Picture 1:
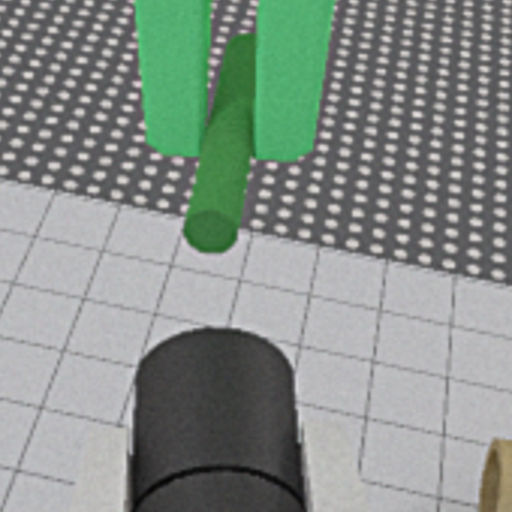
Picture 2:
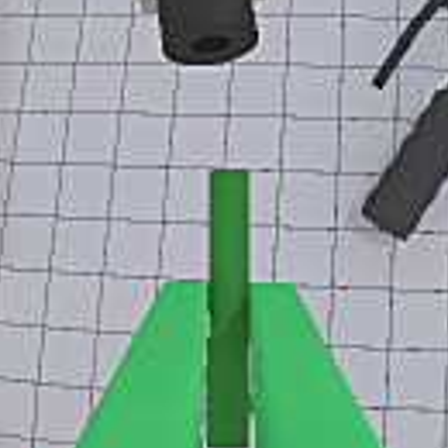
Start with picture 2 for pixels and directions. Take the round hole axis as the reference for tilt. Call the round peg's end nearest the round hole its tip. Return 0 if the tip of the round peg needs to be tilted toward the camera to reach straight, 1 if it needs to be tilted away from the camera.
1
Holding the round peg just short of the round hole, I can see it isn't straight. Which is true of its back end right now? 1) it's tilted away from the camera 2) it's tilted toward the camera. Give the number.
1
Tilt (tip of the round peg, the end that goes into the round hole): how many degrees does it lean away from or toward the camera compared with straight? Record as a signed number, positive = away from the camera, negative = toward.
-6°
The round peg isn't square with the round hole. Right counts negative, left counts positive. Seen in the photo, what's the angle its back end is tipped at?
8°
